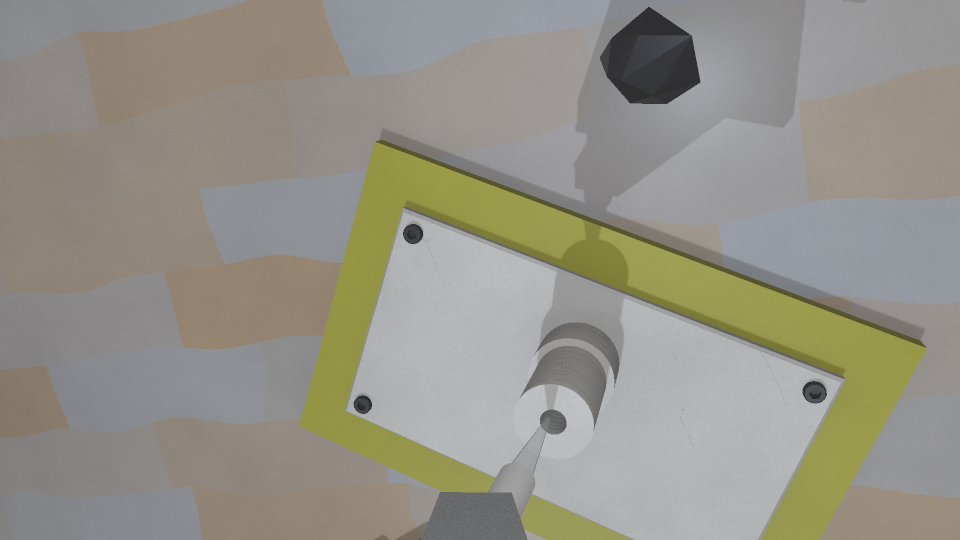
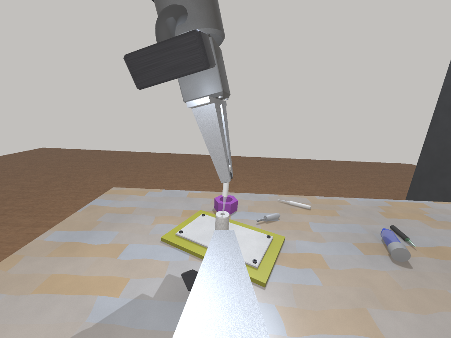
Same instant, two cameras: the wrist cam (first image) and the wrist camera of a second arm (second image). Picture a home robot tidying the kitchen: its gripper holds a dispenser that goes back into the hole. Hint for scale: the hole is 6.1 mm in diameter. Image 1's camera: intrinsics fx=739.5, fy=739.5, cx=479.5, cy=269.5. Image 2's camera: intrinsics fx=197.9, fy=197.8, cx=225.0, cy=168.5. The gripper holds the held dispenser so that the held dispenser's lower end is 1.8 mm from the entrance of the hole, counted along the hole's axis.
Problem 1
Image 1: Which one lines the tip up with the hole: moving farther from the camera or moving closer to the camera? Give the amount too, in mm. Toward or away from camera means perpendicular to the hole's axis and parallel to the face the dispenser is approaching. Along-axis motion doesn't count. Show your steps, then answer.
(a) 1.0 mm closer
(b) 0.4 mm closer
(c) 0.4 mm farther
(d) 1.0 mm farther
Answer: Image 1: tip at (548, 419), hole at (553, 422)
Image 2: tip at (223, 213), hole at (222, 214)
Let g be the gap along the axis, d the offset away from image 1's camera, and s the offset to the right in image 1
s ≈ -1.3 mm
In image 1 it looks -0.1 mm out along the axis: 0.46 g + 0.89 d + 0.01 s = -0.1
In image 2 it looks 0.8 mm out along the axis: 0.87 g + 0.43 d + 0.24 s = 0.8
Solving: g = 1.8 mm, d = -1.0 mm
Final answer: d
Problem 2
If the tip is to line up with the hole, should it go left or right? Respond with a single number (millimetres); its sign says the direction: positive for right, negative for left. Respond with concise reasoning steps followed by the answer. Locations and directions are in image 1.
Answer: Tip at (548, 419), hole at (553, 422)
Gap along the axis ≈ 1.8 mm
Pushed straight in, it lands at (549, 415)
Its miss has a component of 5.8 px left
Scale that way ≈ 4.56 px/mm
Offset = 5.8 / 4.56 = 1.3 mm
Final answer: 1.3
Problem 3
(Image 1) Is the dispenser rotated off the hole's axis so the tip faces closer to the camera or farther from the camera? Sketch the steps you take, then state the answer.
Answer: Tip at (548, 419)
20 mm back along its center line: (524, 465)
If it were straight, that would be at (529, 463)
The difference has a component of 4.7 px farther from the camera
At about 4.49 px/mm, that's 4.7 / 4.49 = 1.0 mm
Its rear end leans asin(1.0 / 20) = 3° that way, so its tip points closer to the camera
Final answer: closer
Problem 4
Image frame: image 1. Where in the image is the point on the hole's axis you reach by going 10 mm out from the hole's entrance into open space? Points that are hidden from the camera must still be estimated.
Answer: (544, 442)
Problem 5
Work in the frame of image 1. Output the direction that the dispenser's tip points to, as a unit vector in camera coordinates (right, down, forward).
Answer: [0.32, -0.27, 0.91]
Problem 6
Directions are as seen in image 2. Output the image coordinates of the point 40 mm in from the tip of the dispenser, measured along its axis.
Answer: (226, 184)
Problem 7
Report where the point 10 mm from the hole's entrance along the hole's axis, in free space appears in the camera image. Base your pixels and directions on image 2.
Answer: (222, 207)
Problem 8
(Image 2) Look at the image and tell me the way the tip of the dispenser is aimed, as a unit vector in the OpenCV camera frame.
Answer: [-0.10, 0.96, 0.25]
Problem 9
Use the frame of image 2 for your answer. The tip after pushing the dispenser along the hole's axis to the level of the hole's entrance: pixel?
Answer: (223, 214)
